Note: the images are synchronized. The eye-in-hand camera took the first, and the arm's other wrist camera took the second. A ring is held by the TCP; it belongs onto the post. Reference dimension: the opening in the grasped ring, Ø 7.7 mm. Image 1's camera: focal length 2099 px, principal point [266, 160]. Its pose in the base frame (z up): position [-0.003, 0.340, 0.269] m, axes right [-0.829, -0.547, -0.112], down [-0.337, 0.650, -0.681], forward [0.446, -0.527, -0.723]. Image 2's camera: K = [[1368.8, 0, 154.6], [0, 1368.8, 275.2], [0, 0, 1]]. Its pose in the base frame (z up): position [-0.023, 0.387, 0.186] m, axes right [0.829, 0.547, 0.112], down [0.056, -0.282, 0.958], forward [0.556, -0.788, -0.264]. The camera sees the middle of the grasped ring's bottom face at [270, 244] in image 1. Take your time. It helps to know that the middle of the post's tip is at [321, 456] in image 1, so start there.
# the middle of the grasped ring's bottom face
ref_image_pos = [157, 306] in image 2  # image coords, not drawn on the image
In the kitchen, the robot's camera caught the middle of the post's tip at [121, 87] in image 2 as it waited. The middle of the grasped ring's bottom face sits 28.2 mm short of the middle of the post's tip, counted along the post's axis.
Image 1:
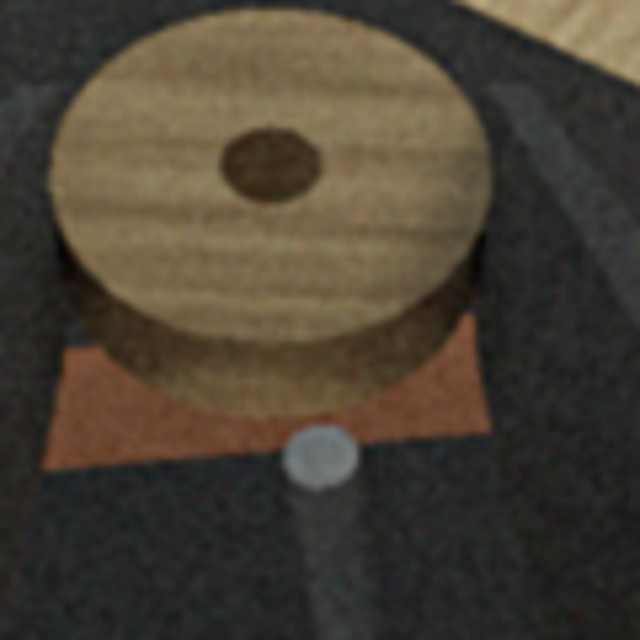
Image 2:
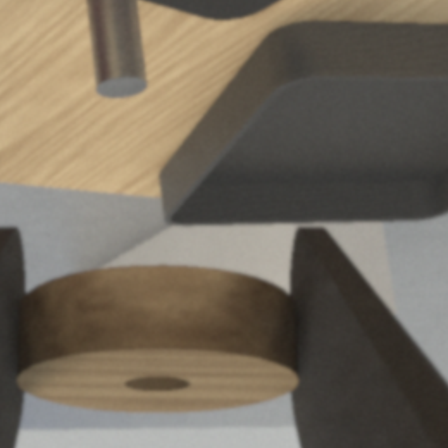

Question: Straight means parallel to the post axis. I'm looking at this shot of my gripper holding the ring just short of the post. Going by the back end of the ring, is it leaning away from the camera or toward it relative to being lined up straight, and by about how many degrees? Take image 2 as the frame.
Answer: Toward the camera, 2°
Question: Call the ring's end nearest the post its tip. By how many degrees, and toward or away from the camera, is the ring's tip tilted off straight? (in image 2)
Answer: 2 degrees, away from the camera.
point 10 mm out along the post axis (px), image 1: [309, 387]
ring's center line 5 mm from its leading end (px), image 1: [270, 203]
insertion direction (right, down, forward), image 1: [0.11, 0.68, 0.72]
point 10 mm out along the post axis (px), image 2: [130, 163]
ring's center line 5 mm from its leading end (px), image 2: [157, 347]
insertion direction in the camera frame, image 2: [-0.11, -0.96, 0.26]
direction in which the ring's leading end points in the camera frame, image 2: [0.00, -0.95, 0.30]
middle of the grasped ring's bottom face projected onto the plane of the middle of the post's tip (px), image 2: [132, 87]
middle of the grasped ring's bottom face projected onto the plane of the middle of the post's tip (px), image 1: [306, 454]
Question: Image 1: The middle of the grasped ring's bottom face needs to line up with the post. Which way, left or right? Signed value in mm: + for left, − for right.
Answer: -1.2
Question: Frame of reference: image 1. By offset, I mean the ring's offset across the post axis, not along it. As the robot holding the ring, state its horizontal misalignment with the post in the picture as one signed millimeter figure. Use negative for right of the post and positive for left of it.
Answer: +1.2 mm
